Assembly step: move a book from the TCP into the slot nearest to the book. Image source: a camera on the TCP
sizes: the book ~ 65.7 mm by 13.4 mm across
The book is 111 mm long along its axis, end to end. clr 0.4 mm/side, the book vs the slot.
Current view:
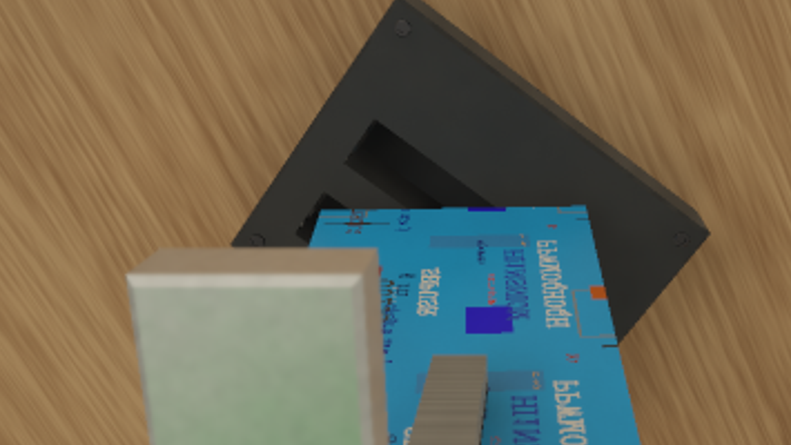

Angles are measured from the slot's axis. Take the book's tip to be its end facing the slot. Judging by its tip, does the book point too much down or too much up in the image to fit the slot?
up
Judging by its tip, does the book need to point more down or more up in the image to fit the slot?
down
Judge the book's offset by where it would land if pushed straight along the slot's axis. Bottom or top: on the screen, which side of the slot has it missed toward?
bottom
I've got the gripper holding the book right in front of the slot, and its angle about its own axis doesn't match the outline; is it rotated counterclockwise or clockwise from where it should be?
It's rotated 37° counterclockwise from where it should be.
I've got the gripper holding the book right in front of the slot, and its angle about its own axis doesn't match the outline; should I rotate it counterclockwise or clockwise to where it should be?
Rotate it 37° clockwise.
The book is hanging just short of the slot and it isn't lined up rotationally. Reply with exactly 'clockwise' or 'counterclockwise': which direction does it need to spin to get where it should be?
clockwise
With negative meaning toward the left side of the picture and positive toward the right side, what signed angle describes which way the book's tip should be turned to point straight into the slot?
+3°
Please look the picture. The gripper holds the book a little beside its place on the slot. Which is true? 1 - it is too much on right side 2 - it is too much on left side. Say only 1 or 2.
2
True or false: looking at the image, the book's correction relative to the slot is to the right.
True
